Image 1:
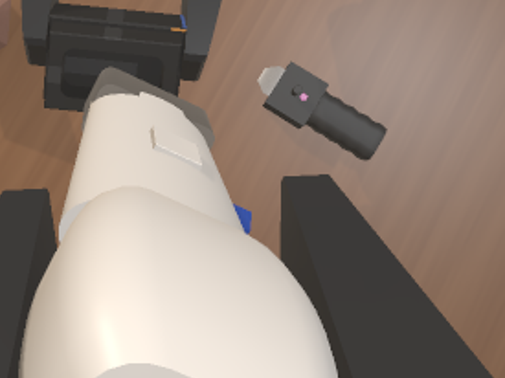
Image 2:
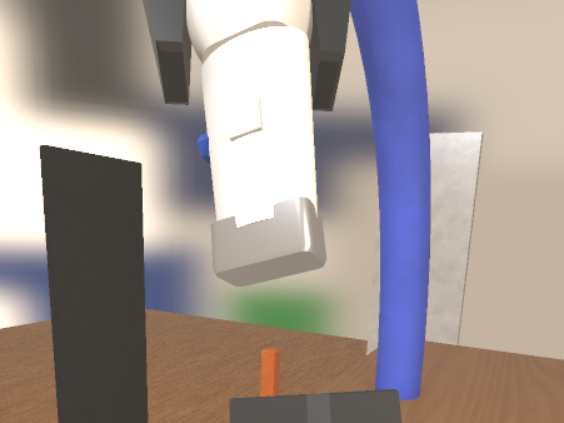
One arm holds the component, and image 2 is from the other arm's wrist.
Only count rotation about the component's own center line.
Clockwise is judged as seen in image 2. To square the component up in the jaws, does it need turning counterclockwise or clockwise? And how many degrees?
30.2 deg clockwise
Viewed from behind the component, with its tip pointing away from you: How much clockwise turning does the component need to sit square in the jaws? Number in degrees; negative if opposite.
-30.2
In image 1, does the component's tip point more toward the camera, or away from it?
Away
